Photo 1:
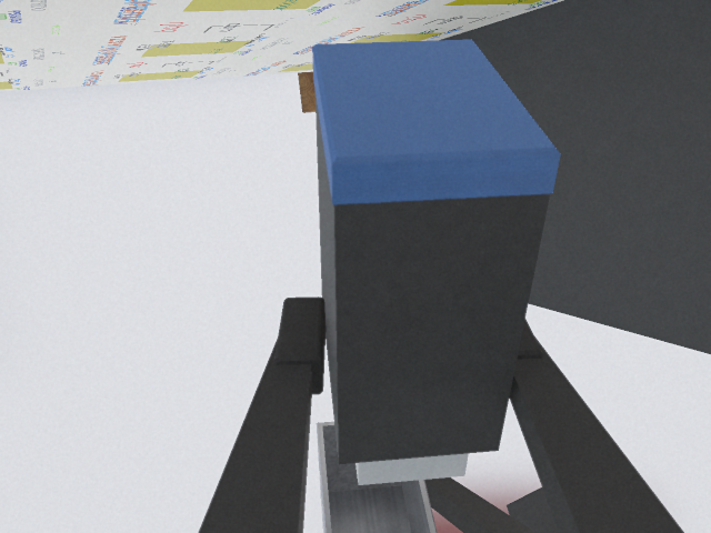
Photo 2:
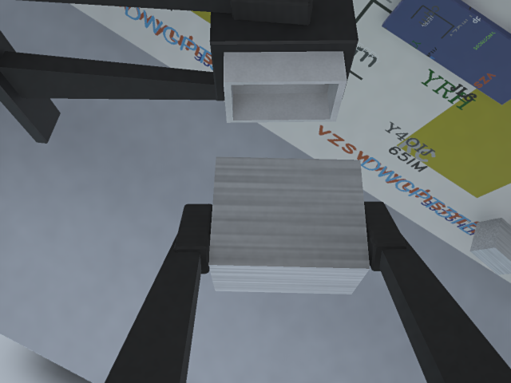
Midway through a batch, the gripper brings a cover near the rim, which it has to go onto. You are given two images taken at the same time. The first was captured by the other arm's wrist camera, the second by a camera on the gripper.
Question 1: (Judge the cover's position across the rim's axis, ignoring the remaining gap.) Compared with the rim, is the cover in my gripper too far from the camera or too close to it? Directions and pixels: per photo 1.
It's too close to the camera.
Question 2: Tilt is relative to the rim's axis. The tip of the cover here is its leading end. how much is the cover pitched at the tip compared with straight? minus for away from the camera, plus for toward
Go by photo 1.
-2°
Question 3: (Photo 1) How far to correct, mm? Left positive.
-4.3 mm
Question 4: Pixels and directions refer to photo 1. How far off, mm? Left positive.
4.3 mm
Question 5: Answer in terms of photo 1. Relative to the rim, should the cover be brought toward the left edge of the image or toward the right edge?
It should be brought toward the right edge.
